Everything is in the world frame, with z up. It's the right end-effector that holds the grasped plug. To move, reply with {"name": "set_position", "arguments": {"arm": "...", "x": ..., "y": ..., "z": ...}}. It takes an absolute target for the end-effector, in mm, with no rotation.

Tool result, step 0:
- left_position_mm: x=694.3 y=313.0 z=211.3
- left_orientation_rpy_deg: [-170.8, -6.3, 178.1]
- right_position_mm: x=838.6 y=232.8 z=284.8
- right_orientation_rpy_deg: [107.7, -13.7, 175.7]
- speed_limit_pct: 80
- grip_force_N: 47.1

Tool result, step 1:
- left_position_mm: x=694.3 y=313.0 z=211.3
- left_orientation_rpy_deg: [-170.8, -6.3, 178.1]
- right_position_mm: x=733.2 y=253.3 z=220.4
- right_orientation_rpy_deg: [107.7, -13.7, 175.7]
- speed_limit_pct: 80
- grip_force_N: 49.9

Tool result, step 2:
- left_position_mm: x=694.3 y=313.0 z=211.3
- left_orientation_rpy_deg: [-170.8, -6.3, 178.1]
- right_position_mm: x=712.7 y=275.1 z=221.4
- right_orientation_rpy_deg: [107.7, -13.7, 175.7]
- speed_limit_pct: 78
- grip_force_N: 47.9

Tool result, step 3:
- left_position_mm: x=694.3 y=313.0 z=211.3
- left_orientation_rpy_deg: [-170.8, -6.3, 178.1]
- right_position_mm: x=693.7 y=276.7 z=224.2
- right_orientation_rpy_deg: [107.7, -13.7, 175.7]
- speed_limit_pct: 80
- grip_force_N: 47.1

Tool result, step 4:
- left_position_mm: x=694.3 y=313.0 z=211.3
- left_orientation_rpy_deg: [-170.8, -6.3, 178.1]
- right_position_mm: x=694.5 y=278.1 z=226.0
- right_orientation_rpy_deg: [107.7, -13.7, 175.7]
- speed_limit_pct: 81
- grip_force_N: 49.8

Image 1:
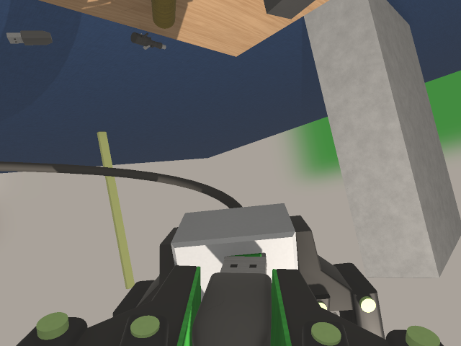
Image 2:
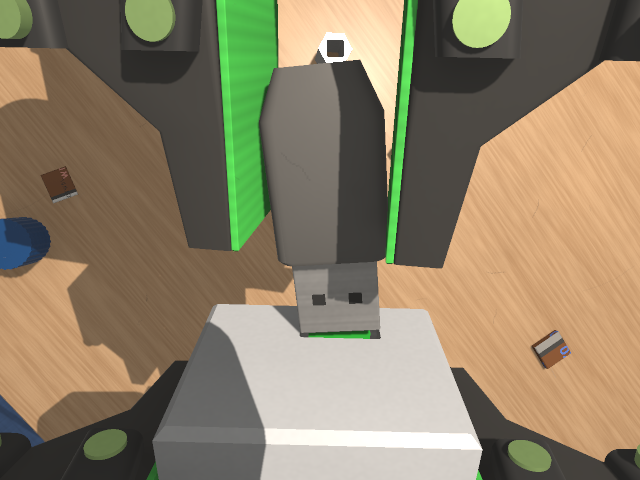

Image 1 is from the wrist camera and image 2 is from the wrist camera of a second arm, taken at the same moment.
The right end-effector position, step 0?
x=838.6 y=232.8 z=284.8
